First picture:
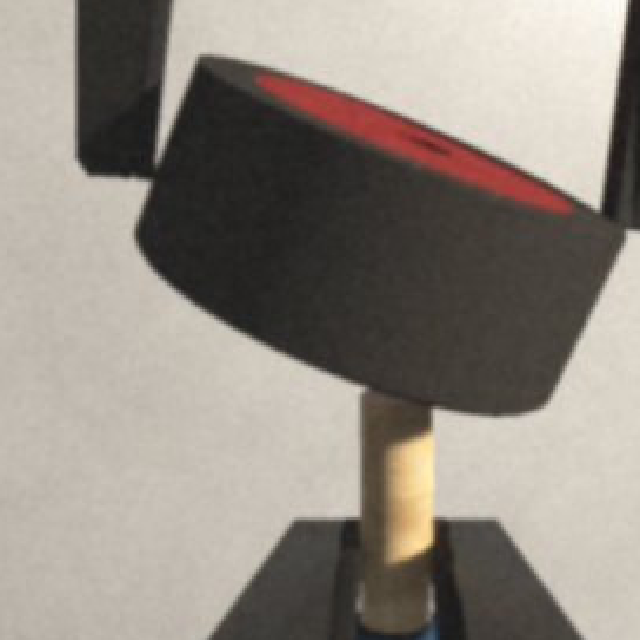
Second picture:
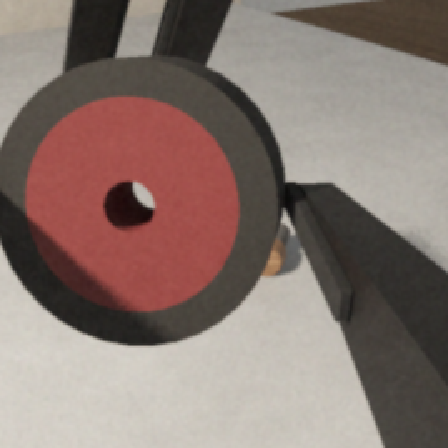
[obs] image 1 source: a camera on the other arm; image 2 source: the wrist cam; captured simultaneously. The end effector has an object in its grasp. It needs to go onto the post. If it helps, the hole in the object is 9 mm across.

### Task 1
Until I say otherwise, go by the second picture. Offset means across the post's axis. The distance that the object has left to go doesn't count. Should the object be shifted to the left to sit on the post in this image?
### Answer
Yes
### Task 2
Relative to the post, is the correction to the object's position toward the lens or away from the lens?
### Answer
Toward the lens
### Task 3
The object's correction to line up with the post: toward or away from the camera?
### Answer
Toward
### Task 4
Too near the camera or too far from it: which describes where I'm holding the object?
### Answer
Too far from it.
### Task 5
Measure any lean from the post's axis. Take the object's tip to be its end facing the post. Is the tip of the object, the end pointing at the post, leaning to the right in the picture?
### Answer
Yes
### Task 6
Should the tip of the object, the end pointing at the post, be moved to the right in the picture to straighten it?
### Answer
No
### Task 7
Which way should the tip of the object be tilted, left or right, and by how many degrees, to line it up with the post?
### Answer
Left, 16.2 degrees
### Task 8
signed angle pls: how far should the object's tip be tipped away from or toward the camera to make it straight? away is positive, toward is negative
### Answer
-16.2°
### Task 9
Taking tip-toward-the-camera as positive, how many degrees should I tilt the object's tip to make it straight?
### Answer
16.2 degrees
